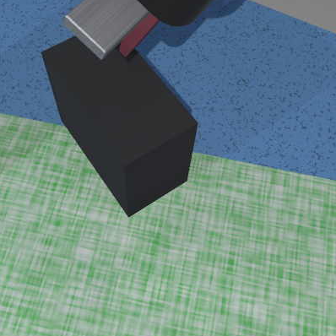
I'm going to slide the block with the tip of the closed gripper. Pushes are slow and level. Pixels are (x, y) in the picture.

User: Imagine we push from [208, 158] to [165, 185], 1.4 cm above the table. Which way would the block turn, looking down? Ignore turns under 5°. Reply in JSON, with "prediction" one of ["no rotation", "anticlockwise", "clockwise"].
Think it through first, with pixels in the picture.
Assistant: In the picture, it goes mostly left.
The center of mass is at [119, 121]. Projected to the push's height, it's at [121, 139].
The push's line passes below the center of mass.
Pushing left, below the center of mass, turns it clockwise.
Answer: {"prediction": "clockwise"}
